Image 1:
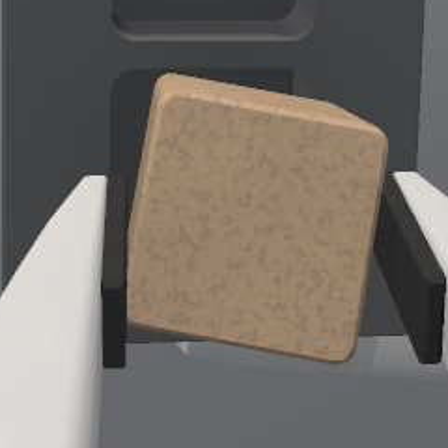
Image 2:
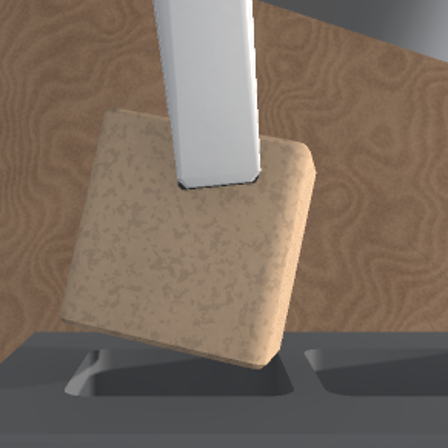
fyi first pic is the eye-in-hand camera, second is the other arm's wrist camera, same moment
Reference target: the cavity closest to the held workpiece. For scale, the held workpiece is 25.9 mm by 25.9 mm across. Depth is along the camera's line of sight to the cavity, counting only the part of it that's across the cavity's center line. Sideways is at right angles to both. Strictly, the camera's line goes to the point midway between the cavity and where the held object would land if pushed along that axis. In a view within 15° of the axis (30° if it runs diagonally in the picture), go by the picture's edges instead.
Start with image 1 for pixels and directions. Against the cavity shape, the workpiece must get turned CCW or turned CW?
CCW
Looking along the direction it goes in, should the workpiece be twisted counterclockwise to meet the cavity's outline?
Yes.
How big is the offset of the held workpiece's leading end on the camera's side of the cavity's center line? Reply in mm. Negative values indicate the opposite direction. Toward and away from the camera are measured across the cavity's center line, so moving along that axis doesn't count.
-1.4
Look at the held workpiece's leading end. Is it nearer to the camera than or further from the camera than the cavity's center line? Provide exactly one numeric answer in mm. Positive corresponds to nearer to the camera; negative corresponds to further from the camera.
-1.4
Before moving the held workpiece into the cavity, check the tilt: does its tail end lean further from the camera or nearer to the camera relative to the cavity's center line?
nearer
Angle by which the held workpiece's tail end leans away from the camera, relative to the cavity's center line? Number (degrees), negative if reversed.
-13
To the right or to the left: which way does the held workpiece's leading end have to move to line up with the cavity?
left
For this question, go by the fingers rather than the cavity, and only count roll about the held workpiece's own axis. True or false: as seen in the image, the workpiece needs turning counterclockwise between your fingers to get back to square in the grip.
True
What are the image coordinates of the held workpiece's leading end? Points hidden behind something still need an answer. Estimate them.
(234, 183)
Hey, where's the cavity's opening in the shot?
(211, 167)
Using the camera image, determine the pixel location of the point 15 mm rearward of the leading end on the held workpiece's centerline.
(245, 205)
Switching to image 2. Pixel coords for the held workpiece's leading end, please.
(177, 338)
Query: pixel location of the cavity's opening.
(181, 369)
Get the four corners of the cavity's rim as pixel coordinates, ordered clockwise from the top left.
(91, 348), (276, 348), (297, 396), (59, 396)
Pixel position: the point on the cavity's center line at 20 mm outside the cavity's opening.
(181, 222)
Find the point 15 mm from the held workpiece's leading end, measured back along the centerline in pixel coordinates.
(200, 227)
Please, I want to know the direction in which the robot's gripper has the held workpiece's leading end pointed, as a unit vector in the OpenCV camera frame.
[-0.21, 0.98, -0.06]
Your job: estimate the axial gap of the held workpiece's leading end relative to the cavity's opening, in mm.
4.7
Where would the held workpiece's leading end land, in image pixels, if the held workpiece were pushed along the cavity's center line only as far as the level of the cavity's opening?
(177, 373)
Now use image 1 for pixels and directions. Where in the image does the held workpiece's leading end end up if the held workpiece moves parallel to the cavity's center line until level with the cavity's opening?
(228, 170)
